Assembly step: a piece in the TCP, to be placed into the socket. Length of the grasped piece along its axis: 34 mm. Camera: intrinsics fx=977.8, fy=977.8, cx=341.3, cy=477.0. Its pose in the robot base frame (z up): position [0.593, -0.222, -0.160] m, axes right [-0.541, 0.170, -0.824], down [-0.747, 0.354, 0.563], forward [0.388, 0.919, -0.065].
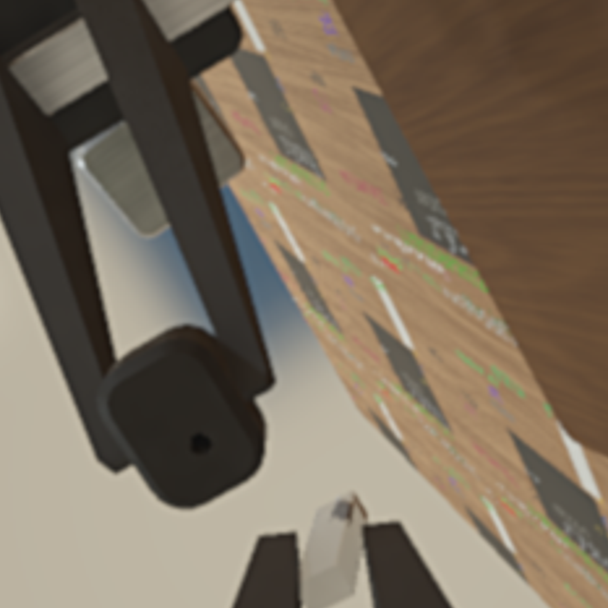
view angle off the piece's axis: 22.2°
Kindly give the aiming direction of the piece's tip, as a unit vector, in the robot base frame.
[0.57, 0.75, -0.33]
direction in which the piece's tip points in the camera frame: [0.09, -0.34, 0.93]
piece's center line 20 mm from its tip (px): (333,549)
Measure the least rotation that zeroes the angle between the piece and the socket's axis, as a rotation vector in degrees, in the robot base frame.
[5, -5, -3]
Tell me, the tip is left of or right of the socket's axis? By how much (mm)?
26.1 mm right
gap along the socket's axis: 7.1 mm
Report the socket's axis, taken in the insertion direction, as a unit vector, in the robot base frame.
[0.64, 0.74, -0.21]
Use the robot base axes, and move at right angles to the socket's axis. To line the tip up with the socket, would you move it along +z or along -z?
+z
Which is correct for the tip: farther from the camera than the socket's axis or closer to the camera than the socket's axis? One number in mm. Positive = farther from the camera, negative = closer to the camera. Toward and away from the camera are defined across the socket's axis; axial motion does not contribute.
7.2
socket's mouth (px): (200,444)
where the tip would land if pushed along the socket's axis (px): (343,489)
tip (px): (345,503)
